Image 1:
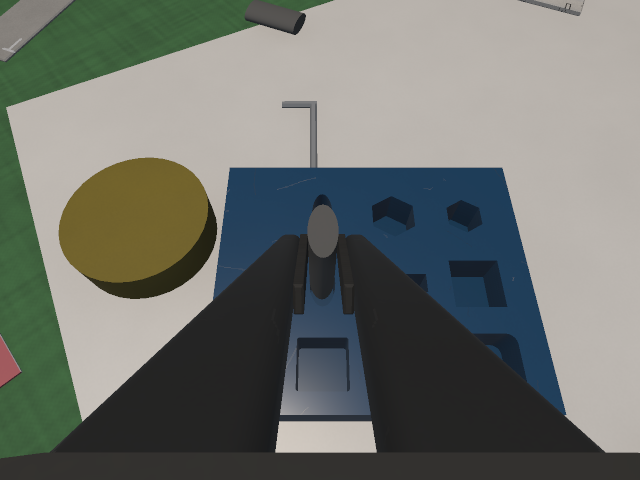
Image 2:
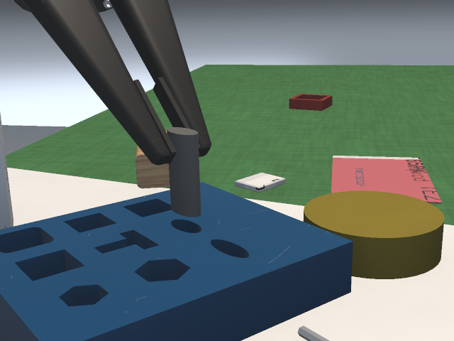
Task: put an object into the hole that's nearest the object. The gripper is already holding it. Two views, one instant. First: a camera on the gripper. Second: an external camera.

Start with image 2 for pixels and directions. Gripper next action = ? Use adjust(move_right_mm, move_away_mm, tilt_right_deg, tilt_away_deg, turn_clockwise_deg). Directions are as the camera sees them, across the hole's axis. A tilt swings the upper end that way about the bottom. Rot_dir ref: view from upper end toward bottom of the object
adjust(-0.2, -0.1, 0, 0, 0)
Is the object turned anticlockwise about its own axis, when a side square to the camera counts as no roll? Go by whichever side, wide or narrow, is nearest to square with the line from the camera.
Yes
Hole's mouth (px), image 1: [322, 283]
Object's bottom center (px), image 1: [321, 276]
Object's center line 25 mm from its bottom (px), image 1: [322, 239]
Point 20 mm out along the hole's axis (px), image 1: [322, 256]
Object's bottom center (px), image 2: [185, 210]
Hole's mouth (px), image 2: [185, 225]
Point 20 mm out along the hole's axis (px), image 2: [183, 173]
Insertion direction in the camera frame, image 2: [0.02, 0.96, 0.27]
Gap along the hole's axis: 0.59 cm
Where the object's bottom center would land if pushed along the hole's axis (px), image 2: [186, 225]
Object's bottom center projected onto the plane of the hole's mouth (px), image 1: [321, 283]
